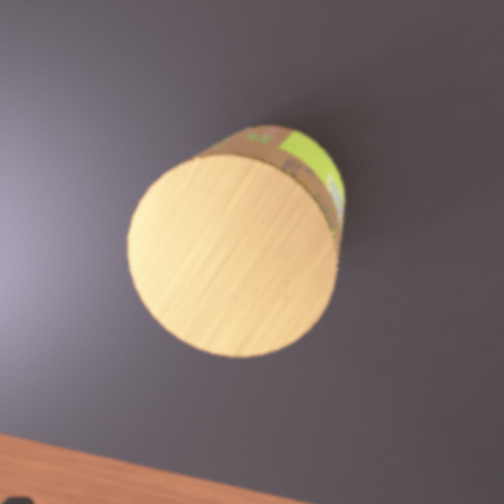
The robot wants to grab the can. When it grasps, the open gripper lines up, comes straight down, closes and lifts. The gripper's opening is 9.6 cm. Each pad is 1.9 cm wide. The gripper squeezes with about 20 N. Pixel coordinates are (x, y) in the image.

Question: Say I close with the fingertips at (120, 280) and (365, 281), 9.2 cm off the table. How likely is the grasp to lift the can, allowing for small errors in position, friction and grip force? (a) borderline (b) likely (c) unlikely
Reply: b
